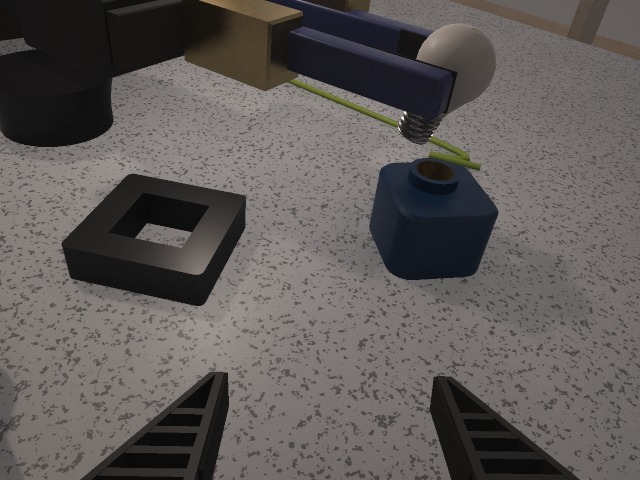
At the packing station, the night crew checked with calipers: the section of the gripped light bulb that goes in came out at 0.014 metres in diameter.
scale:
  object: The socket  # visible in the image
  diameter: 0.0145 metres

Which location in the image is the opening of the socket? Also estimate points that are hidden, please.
[435, 170]
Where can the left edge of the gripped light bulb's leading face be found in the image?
[397, 124]
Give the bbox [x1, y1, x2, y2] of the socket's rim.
[416, 161, 453, 180]
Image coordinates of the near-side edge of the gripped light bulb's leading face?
[409, 141]
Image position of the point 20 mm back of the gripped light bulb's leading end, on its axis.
[439, 90]
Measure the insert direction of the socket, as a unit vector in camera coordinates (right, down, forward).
[-0.10, 0.78, 0.61]
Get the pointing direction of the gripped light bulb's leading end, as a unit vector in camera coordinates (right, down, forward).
[-0.36, 0.62, 0.70]
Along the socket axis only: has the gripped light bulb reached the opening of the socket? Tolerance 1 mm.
No
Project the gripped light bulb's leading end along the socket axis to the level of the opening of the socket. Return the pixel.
[407, 157]
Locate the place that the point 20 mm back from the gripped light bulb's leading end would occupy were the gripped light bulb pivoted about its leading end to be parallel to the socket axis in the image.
[424, 82]
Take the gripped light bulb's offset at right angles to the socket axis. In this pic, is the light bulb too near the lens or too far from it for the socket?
Too far
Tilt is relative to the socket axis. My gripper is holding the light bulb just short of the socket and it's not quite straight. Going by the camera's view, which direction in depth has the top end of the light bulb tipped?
Toward the camera
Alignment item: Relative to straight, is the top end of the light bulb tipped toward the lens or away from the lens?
The top end is tipped 6° toward the lens.
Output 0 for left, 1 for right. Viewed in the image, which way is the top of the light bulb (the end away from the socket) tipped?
1
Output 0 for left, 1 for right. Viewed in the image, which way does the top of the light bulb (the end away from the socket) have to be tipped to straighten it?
0
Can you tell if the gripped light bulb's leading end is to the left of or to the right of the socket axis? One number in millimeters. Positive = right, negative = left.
-11.7
